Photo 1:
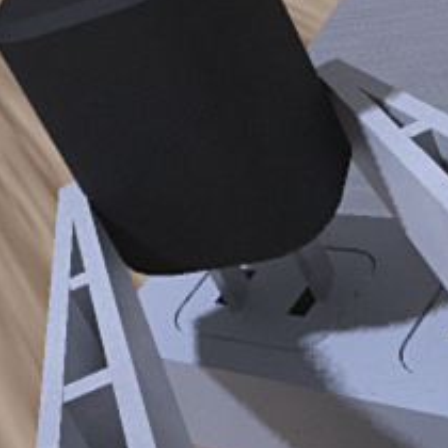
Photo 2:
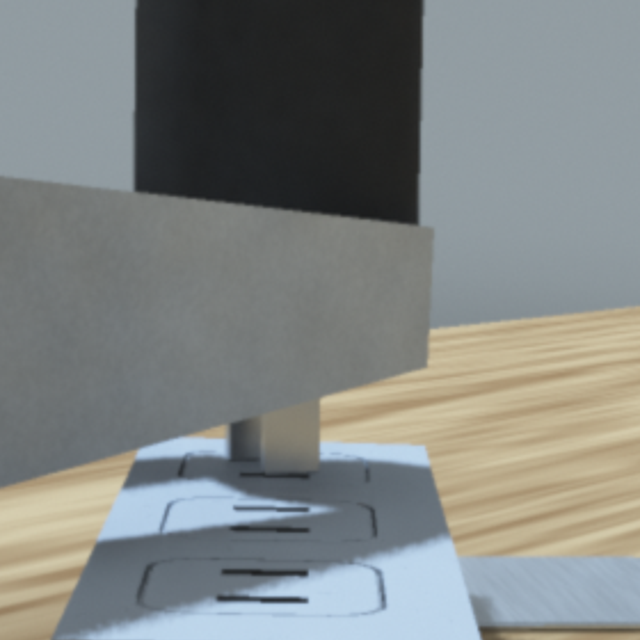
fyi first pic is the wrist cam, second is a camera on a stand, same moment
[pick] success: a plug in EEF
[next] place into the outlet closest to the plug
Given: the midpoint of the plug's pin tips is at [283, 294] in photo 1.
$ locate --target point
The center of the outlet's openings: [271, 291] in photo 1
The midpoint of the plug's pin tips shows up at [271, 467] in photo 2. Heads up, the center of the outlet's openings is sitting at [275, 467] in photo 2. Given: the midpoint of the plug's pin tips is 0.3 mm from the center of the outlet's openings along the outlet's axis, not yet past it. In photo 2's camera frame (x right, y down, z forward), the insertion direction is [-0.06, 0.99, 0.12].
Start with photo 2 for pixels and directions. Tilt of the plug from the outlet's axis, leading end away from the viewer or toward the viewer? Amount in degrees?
Toward, 1°

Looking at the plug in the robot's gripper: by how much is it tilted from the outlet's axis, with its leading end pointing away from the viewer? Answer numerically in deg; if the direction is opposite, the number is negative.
-1

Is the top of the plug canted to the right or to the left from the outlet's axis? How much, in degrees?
Left, 1°

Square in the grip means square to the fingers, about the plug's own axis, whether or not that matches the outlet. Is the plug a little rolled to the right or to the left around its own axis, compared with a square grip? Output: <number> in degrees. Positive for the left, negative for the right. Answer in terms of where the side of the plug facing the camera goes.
28

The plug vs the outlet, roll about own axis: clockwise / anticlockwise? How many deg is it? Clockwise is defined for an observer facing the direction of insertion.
Anticlockwise, 20°

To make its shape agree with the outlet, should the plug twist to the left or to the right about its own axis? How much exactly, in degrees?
Left, 20°

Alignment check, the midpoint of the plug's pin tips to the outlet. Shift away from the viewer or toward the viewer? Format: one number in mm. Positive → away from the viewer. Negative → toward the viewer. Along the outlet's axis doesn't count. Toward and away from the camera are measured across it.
2.5

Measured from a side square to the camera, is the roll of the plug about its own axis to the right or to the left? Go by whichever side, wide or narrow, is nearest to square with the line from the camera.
Right

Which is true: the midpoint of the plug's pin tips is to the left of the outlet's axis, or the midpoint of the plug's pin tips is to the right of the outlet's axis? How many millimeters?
Left, 0.5 mm
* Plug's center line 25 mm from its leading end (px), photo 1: [211, 158]
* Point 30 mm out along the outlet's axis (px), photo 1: [189, 126]
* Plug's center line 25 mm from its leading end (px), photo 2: [275, 248]
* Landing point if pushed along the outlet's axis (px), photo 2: [271, 470]
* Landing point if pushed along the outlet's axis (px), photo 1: [284, 295]

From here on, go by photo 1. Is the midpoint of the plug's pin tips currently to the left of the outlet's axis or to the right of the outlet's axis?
Right

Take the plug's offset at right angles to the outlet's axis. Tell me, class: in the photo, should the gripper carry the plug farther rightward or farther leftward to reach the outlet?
It should carry it farther leftward.
